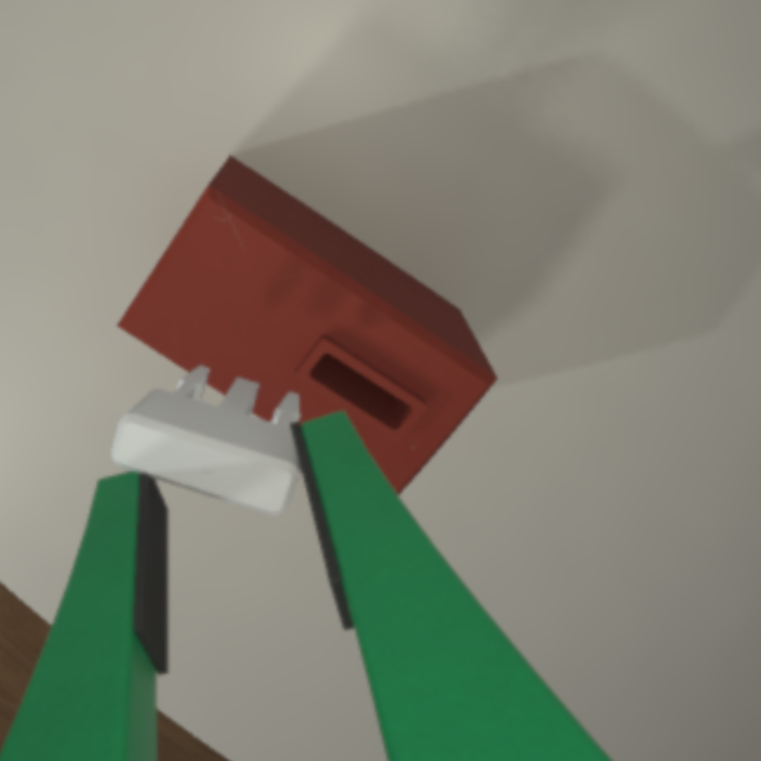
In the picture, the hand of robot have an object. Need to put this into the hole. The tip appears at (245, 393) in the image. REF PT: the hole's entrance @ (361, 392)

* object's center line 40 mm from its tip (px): (205, 461)
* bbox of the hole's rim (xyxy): [306, 350, 415, 432]
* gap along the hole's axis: 13.0 mm
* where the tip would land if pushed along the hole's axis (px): (250, 366)
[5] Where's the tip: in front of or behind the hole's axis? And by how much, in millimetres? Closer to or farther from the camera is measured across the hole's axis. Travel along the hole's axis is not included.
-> in front, 5.6 mm
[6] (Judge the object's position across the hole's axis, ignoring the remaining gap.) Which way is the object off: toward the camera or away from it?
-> Toward the camera, 5.6 mm.
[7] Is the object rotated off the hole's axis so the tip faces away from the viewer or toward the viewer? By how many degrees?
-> away, 10.6°
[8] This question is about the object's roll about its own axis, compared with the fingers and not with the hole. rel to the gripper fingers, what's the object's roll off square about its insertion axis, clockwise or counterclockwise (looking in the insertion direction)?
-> clockwise
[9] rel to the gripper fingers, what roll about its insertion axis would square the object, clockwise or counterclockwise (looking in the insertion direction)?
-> counterclockwise
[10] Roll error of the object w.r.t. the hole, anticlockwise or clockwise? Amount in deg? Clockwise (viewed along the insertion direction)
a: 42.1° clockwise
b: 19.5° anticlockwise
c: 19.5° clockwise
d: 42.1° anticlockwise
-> b
